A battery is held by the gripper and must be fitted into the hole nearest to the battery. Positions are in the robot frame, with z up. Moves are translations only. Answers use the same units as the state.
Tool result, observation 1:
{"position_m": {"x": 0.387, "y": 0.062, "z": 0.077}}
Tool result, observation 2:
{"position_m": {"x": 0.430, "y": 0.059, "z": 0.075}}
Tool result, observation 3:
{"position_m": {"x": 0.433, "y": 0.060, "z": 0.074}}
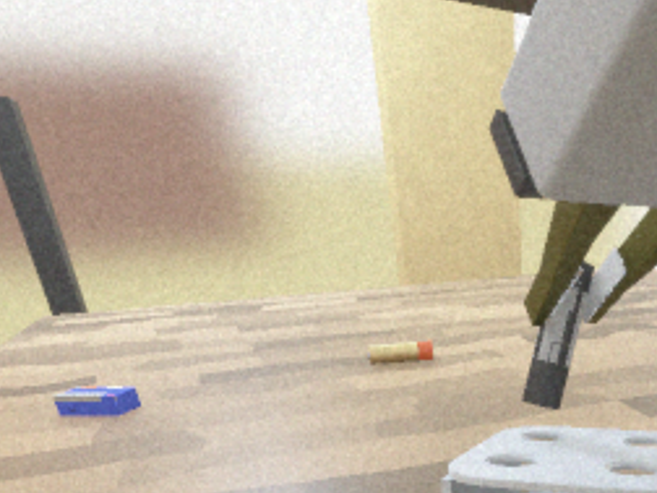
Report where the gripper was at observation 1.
{"x": 0.387, "y": 0.062, "z": 0.077}

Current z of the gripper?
0.074 m
